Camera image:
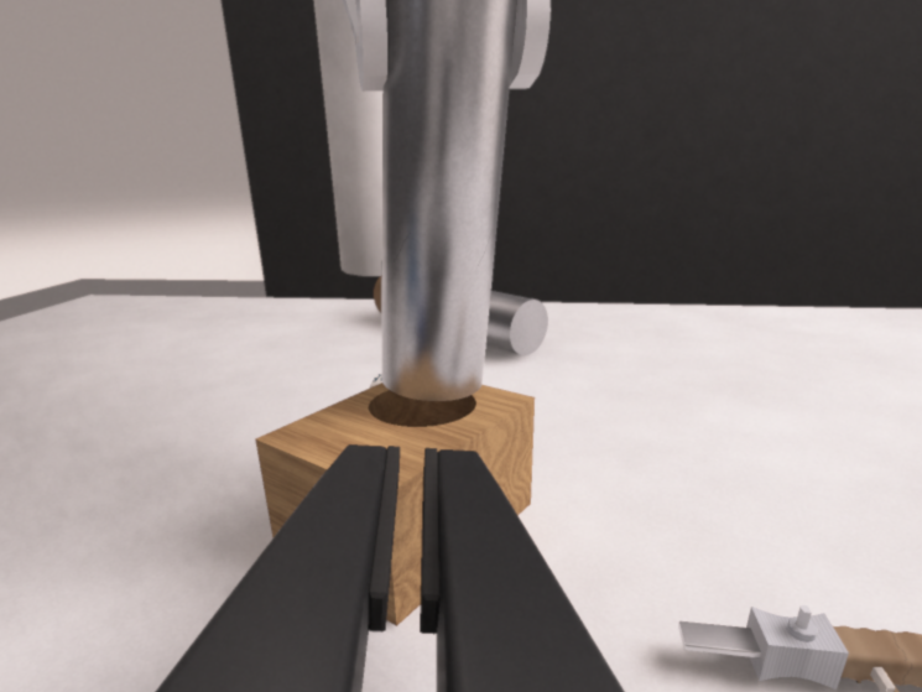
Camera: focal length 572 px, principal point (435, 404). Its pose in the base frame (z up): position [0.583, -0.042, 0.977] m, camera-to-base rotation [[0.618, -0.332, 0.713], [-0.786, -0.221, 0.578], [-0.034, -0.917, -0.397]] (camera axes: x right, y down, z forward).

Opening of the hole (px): (422, 403)
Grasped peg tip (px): (432, 378)
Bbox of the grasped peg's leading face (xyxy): [381, 359, 482, 401]
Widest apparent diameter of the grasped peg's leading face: 100 px
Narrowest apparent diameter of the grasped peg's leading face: 42 px
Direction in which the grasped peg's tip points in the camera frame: [-0.05, 0.89, 0.45]
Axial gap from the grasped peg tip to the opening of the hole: 3.9 mm
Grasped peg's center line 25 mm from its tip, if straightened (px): (428, 278)
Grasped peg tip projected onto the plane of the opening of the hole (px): (432, 392)
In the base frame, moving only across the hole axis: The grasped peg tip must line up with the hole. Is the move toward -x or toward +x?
-x
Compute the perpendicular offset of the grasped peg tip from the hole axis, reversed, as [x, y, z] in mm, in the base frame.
[-6.8, -2.2, 0.0]
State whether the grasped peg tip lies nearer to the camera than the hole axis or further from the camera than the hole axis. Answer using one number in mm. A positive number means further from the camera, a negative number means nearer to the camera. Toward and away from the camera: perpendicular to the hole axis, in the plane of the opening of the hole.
+6.6
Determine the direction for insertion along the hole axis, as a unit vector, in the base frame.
[0.00, 0.00, -1.00]
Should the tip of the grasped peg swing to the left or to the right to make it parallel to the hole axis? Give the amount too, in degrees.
4.5 degrees right
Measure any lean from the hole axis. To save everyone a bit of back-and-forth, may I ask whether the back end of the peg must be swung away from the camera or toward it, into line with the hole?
Away
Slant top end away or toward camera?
away
